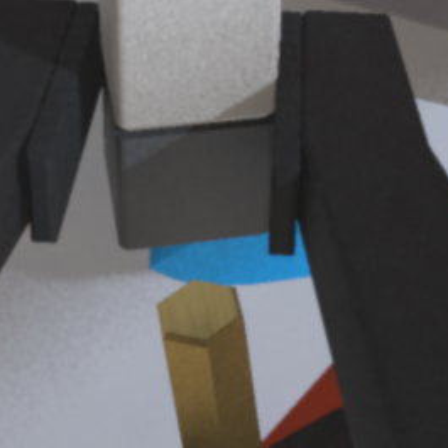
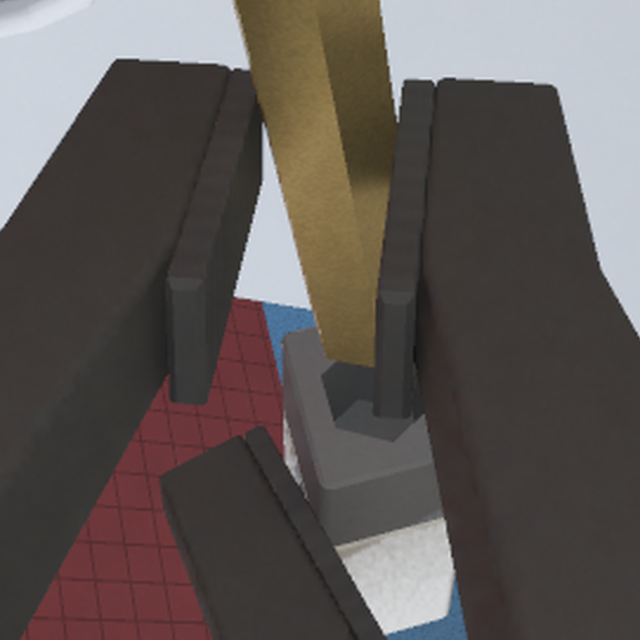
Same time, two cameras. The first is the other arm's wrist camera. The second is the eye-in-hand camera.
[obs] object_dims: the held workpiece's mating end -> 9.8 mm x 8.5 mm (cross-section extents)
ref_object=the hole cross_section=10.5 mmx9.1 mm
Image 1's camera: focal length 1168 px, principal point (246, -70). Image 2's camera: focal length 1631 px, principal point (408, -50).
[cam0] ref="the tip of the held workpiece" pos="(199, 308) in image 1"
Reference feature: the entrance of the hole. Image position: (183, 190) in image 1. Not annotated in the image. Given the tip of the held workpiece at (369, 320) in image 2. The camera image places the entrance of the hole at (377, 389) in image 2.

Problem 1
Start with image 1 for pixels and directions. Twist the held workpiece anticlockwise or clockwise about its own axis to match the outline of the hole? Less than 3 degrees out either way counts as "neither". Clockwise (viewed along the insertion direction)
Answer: neither
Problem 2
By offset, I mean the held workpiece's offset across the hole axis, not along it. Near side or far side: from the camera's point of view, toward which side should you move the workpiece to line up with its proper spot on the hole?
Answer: Far side
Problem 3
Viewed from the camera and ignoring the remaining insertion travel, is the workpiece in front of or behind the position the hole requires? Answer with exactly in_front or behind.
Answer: in_front
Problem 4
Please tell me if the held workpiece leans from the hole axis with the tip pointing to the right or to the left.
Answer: Left
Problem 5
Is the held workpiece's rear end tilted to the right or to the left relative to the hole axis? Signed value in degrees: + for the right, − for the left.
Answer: 7
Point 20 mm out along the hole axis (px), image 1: (183, 341)
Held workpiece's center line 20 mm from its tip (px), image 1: (220, 441)
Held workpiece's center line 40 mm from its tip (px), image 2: (310, 28)
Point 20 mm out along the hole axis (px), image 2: (385, 271)
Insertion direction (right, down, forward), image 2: [-0.05, 0.68, 0.74]
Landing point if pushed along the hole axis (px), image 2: (364, 403)
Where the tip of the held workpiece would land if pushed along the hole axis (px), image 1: (200, 196)
